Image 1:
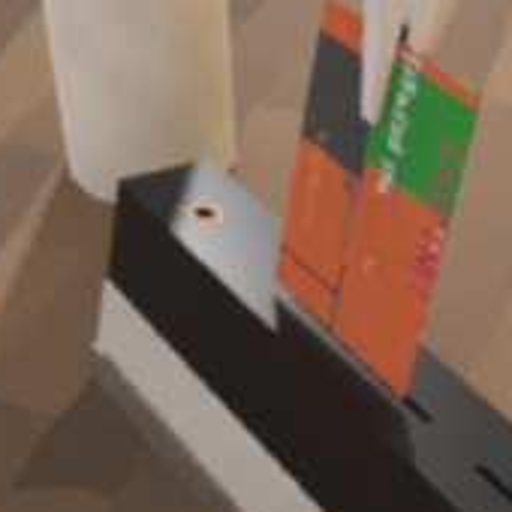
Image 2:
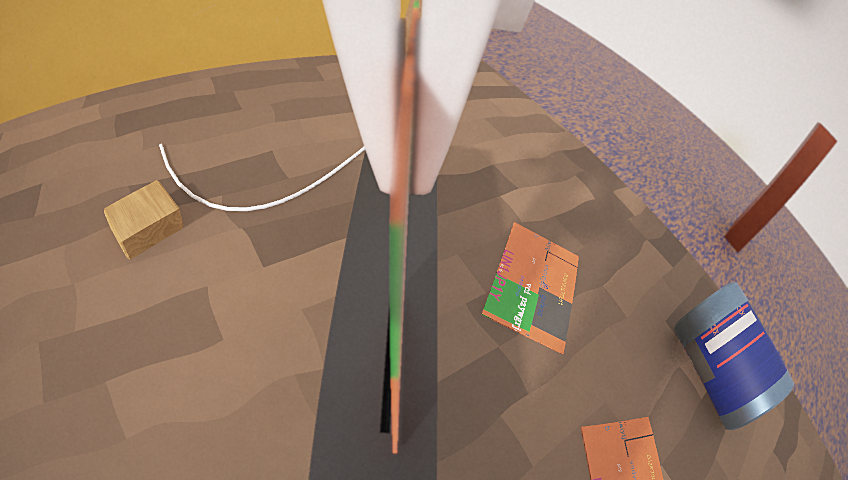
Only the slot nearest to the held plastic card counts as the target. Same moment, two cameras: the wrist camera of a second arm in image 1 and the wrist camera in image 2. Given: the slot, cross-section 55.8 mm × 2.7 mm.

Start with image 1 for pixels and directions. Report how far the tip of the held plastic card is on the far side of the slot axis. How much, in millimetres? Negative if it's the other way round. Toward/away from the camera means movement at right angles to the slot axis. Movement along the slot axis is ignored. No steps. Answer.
3
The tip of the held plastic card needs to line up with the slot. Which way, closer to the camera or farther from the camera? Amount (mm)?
Closer, 3 mm
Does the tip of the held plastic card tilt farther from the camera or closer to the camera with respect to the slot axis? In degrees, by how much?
Farther, 1 degree
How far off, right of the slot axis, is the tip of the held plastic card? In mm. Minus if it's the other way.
-7
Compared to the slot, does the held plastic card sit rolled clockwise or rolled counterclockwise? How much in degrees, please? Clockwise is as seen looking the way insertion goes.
Counterclockwise, 1 degree
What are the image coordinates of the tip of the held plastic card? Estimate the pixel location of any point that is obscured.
[335, 335]
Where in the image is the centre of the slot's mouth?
[358, 355]
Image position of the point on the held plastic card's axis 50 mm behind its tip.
[371, 174]
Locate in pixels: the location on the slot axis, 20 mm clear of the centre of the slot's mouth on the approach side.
[373, 294]
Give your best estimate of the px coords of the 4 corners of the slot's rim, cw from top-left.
[291, 298], [298, 295], [433, 419], [425, 423]
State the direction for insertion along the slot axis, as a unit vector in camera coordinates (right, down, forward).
[-0.20, 0.87, 0.45]
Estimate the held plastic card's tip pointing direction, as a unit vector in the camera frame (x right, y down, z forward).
[-0.19, 0.86, 0.46]
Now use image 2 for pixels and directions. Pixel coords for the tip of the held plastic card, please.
[398, 360]
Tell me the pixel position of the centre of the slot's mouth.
[390, 342]
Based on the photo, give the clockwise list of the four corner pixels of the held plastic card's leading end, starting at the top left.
[401, 287], [403, 287], [396, 448], [393, 447]
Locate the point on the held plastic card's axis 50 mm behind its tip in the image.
[402, 243]
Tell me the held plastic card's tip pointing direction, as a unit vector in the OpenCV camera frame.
[-0.06, 0.67, 0.74]
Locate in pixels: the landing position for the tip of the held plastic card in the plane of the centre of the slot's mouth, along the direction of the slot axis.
[398, 364]
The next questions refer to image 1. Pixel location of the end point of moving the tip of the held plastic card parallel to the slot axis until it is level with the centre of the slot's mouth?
[334, 343]
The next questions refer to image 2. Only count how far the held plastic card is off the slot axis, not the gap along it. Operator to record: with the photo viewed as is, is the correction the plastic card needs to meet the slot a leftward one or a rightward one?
Leftward
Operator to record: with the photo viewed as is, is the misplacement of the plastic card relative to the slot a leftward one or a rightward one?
Rightward
